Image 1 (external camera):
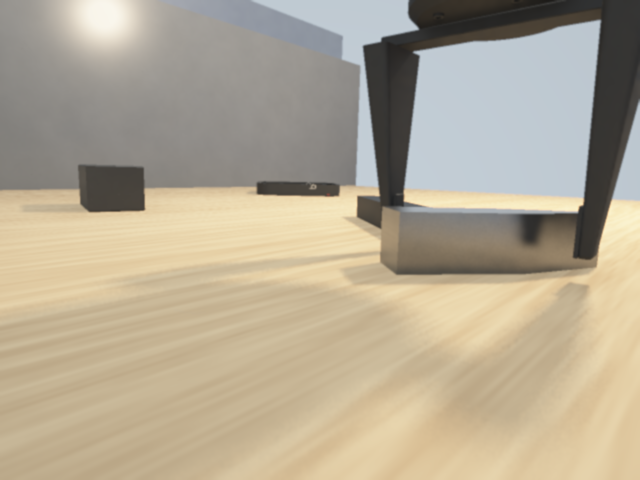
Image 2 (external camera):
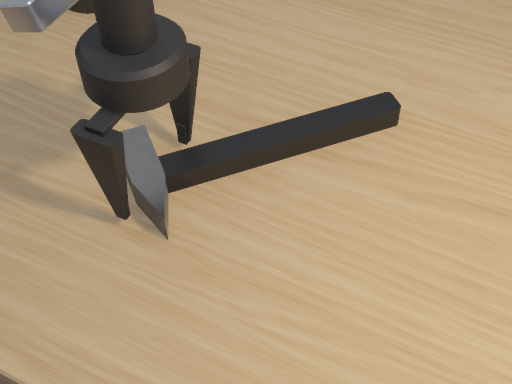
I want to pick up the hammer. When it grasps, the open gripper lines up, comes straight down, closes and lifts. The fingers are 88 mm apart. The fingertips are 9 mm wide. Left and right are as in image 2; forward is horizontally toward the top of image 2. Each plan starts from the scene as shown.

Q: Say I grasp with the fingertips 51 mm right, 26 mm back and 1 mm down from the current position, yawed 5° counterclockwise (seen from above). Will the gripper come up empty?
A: Yes.

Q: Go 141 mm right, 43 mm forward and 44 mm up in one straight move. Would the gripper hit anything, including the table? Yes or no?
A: Yes

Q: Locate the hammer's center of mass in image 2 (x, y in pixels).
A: [161, 169]

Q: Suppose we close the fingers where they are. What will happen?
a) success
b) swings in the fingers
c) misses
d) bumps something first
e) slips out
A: a

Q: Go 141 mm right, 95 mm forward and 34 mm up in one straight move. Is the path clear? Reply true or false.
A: false

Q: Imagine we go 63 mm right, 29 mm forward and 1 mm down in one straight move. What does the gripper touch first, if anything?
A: The hammer
